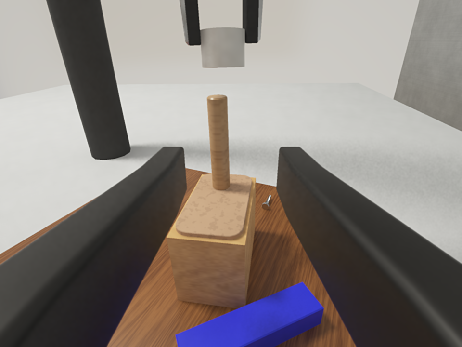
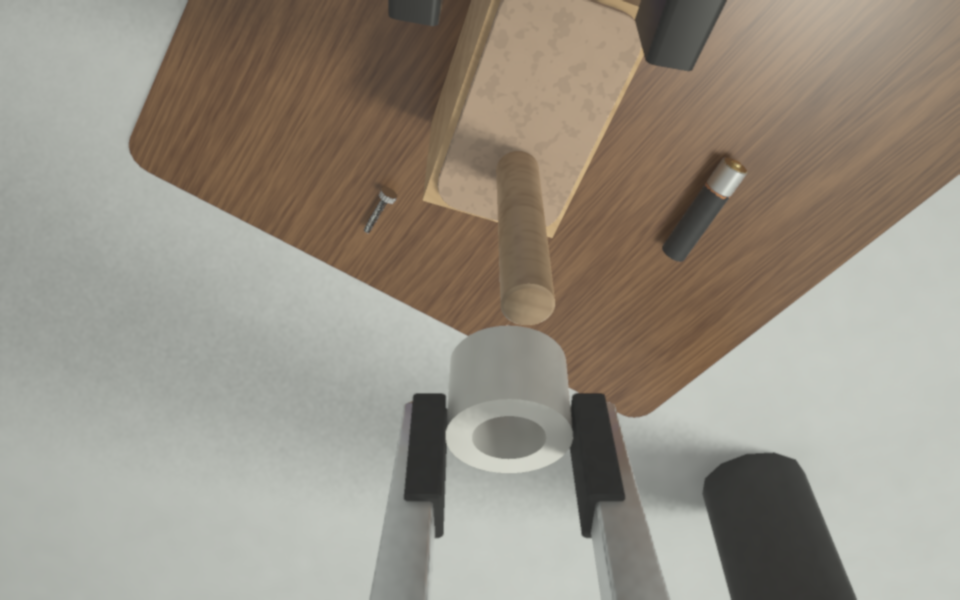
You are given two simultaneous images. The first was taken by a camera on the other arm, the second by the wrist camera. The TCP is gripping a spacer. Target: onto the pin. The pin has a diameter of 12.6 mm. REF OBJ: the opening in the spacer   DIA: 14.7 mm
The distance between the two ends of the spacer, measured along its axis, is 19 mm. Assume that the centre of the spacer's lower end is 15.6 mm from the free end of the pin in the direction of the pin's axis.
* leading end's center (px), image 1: (223, 67)
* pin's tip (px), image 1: (216, 96)
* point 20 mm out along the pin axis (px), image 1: (215, 59)
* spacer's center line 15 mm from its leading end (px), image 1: (222, 38)
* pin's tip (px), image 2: (527, 307)
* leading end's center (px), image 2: (507, 364)
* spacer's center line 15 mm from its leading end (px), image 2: (508, 421)
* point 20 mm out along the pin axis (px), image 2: (532, 369)
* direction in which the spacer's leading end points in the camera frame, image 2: [0.02, -0.70, 0.71]
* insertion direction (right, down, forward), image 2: [0.01, -0.65, 0.76]
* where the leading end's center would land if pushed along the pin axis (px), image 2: (505, 316)
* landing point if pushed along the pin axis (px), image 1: (224, 94)
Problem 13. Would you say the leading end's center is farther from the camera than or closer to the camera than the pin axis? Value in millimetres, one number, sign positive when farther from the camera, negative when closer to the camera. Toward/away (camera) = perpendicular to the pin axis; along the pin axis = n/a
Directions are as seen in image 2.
+2.6
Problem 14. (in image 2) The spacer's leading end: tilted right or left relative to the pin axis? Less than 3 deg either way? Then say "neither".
neither
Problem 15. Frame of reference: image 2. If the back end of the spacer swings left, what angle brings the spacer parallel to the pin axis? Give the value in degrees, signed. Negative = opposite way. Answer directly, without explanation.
-1
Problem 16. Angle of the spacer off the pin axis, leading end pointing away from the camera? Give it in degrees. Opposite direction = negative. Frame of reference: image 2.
-4
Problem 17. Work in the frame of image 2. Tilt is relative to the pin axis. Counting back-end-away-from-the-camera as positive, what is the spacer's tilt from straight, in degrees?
4 degrees
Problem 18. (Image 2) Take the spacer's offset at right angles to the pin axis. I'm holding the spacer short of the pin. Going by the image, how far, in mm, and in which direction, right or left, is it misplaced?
5.2 mm, left
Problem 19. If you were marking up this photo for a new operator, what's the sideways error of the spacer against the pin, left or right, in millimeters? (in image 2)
Left, 5.2 mm
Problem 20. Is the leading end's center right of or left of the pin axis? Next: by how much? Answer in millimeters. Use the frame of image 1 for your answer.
right, 4.6 mm
